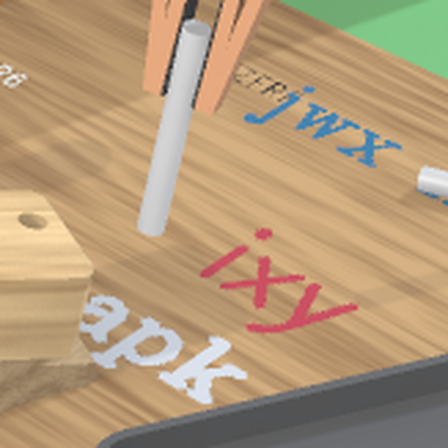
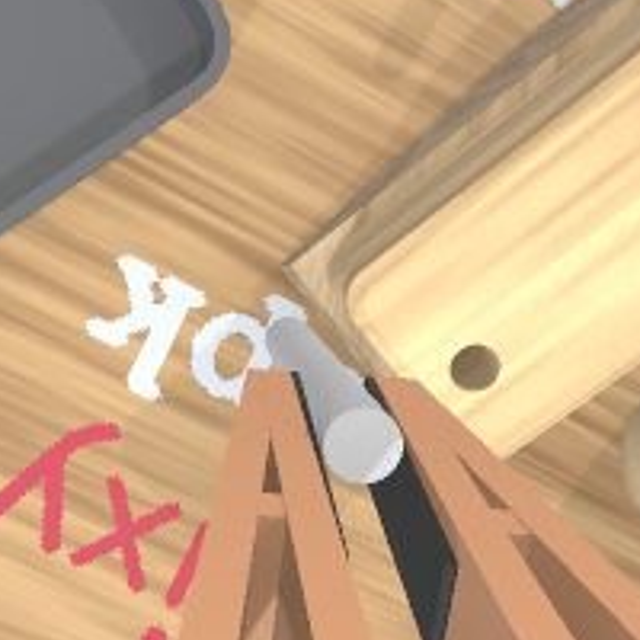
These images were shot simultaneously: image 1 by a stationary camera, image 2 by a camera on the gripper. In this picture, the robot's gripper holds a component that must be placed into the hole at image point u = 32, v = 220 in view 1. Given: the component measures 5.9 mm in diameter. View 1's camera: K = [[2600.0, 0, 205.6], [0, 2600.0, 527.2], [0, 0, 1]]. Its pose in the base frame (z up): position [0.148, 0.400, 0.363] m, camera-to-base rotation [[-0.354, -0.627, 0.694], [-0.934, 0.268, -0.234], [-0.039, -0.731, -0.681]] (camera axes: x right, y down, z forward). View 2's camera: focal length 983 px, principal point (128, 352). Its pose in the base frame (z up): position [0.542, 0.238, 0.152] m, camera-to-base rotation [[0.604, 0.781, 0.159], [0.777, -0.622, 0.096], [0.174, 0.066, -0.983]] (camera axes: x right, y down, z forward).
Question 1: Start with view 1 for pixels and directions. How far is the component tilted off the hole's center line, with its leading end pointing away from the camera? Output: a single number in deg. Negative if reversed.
5.0
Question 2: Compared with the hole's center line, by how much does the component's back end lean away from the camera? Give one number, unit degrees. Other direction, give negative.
-5.0
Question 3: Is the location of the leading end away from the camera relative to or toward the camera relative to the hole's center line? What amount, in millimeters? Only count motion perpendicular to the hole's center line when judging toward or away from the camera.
Toward, 11.6 mm
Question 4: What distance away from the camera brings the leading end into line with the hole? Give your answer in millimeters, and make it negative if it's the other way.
11.6
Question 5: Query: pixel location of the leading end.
(150, 227)
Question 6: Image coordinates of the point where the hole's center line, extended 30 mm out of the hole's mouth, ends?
(60, 98)
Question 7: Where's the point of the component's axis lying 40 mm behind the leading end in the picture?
(188, 65)
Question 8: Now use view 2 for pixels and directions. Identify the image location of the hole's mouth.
(475, 368)
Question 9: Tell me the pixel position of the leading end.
(288, 340)
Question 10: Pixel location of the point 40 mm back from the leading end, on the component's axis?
(343, 418)
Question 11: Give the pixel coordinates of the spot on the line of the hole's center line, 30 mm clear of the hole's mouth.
(555, 447)
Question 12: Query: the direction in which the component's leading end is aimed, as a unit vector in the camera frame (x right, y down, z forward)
[0.05, -0.17, 0.98]
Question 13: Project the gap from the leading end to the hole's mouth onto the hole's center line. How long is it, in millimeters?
11.8 mm
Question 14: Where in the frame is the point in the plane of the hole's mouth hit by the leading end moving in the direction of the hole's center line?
(279, 318)
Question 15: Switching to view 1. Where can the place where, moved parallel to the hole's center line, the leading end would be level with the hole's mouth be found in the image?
(138, 275)
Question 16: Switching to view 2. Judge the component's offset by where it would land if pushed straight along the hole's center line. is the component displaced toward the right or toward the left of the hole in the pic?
toward the left
